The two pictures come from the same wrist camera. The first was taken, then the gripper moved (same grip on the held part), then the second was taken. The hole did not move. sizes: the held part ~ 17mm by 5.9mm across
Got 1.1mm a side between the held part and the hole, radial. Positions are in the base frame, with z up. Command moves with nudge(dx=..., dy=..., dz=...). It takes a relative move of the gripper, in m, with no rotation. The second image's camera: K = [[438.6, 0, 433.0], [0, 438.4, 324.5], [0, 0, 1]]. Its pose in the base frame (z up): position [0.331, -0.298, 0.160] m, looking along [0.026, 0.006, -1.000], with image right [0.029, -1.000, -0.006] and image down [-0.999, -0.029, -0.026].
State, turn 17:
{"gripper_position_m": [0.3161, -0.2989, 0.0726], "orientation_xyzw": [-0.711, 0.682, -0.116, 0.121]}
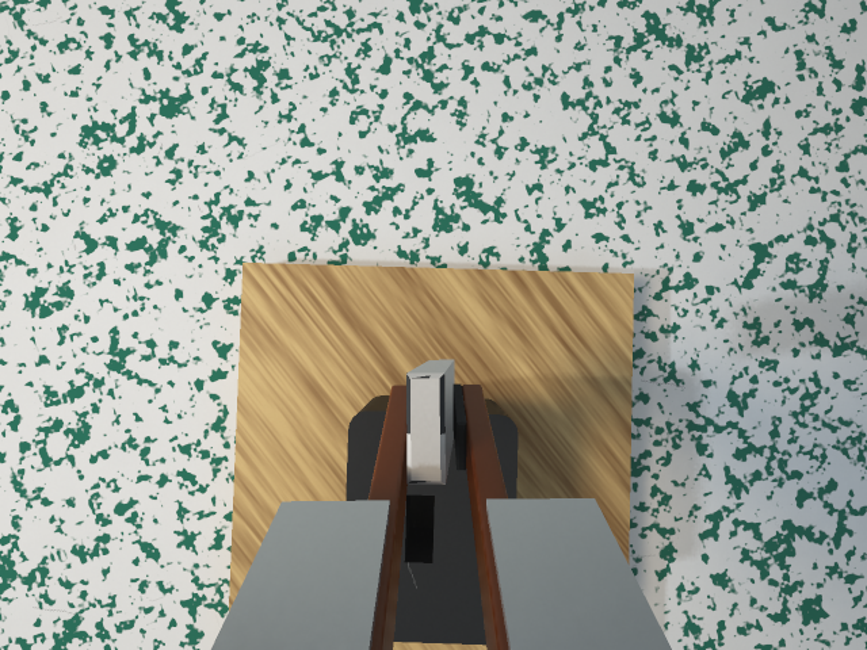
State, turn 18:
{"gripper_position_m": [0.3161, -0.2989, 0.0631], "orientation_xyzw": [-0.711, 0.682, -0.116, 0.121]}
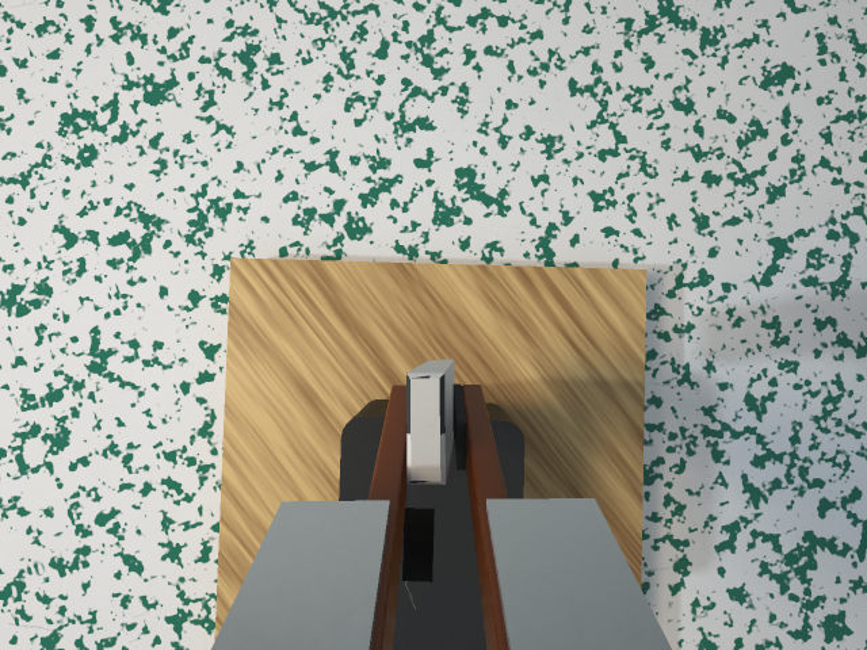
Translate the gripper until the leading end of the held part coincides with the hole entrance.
nudge(dx=-0.0411, dy=0.0051, dz=-0.0102)

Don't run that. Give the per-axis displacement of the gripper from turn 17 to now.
[0.0000, 0.0000, -0.0095]

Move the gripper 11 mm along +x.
nudge(dx=0.0110, dy=0.0000, dz=0.0000)

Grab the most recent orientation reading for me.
[-0.711, 0.682, -0.116, 0.121]
